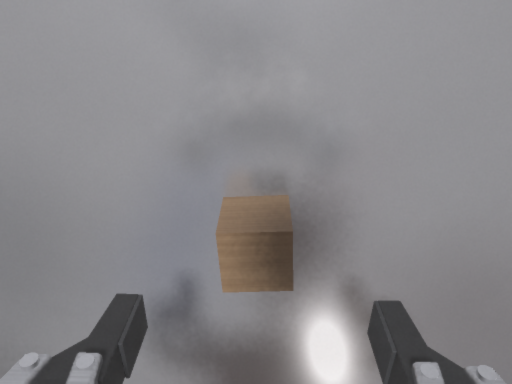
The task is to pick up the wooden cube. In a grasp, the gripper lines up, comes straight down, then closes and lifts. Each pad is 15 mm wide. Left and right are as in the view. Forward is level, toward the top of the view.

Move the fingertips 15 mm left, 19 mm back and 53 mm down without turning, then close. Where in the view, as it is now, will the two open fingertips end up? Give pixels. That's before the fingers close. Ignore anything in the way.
[150, 258] and [306, 262]

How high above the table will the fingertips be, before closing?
14 mm

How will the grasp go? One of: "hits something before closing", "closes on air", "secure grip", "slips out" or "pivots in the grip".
secure grip
